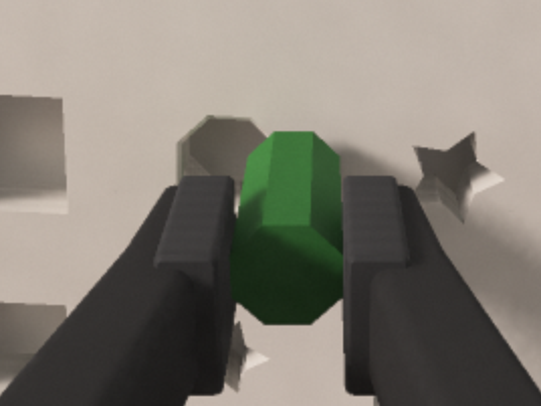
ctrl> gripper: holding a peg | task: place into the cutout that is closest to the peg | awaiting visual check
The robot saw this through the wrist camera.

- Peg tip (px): x=294, y=173
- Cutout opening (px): x=228, y=165
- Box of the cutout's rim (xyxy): [181, 120, 276, 209]
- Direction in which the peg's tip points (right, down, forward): [0.00, -0.40, 0.92]
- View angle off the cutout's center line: 23°
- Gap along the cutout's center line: 2.4 mm
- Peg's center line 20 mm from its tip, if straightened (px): x=289, y=235
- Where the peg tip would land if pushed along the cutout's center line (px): x=294, y=167
